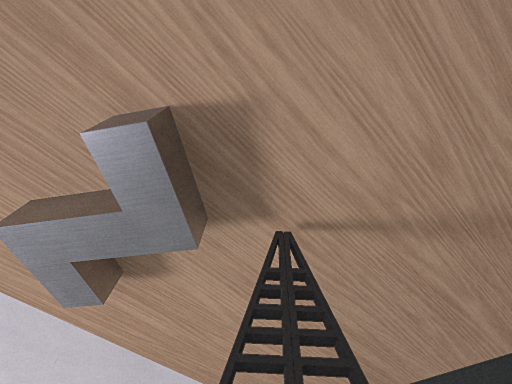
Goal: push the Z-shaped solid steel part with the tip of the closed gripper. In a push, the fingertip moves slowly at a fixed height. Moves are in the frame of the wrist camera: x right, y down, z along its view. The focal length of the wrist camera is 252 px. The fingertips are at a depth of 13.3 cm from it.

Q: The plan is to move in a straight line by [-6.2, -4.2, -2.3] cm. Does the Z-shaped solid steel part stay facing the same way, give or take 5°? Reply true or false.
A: false
